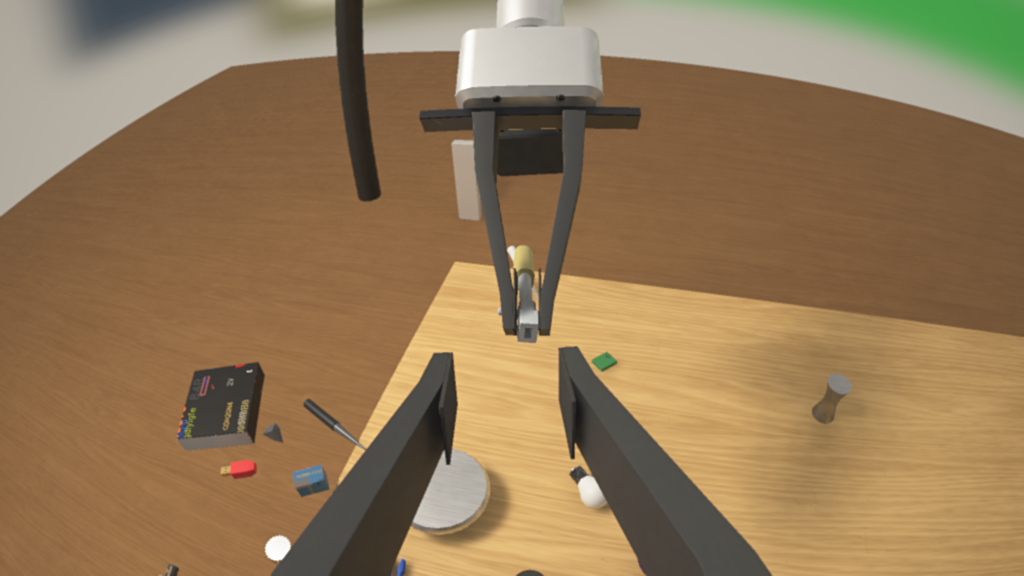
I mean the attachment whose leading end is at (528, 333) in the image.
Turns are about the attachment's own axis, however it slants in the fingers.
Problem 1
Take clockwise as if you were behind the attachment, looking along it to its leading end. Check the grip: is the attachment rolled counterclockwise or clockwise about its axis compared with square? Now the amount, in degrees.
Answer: 8 degrees counterclockwise
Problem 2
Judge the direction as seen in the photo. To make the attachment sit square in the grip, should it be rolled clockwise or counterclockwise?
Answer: Counterclockwise
